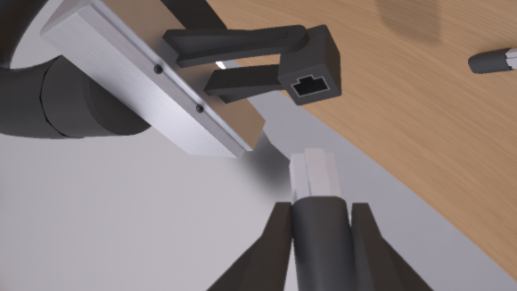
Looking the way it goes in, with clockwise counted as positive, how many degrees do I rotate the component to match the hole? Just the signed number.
-32
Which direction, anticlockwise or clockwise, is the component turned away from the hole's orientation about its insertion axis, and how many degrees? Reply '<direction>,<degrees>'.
clockwise,32
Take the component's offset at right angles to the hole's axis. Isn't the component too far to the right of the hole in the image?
Yes
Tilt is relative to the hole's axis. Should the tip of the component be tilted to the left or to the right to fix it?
The tip should be tilted to the right.
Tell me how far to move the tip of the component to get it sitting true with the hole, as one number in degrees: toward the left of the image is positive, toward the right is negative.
-8°
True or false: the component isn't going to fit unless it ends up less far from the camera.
False
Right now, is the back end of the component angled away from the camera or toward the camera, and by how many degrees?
Toward the camera, 2 degrees
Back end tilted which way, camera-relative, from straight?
Toward the camera.
